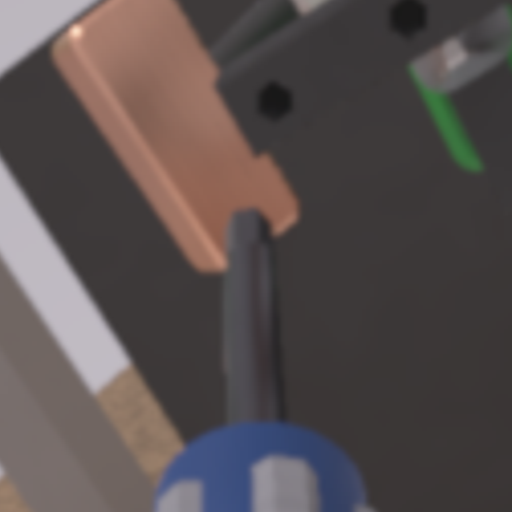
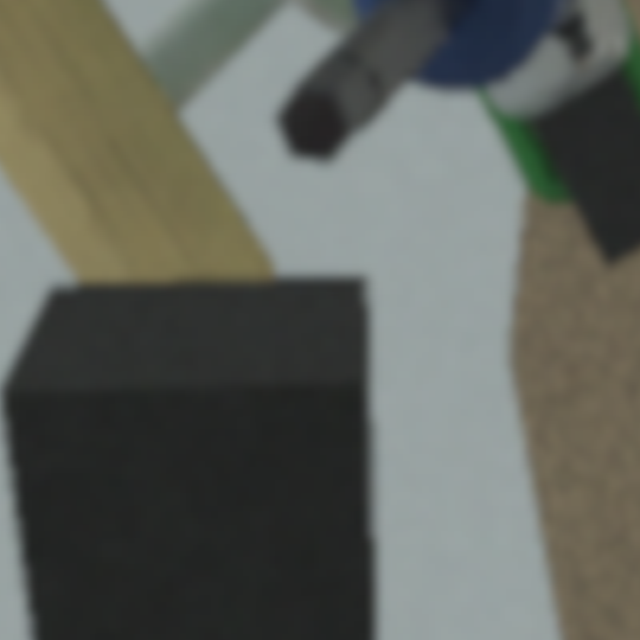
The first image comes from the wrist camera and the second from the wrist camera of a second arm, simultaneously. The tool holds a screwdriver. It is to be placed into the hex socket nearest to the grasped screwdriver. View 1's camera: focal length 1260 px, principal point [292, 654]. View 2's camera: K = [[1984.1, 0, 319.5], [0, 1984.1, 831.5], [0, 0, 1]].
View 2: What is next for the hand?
Swing the screwdriver's rear end 12° to the left and 4° away from the viewer, pivoting on its leading end. Turn it 21° anticlockwise, as seen from its rear end. Move the screwdriver 1.7 mm to the left and 0.5 mm away from the viewer. Then push it straight in.
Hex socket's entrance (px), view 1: [274, 102]
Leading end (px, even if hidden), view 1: [248, 226]
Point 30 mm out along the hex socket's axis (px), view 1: [263, 143]
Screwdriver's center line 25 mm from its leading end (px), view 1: [253, 326]
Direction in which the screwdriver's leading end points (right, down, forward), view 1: [-0.04, -0.73, 0.68]
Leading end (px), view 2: [312, 124]
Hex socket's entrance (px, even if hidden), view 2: [232, 444]
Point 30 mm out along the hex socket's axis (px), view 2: [264, 270]
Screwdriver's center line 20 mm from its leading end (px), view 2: [368, 68]
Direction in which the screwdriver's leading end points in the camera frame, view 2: [-0.24, 0.54, -0.81]
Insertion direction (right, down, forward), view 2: [-0.03, 0.53, -0.85]
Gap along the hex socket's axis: 69.5 mm
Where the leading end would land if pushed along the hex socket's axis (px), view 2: [267, 439]
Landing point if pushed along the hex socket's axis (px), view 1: [278, 111]
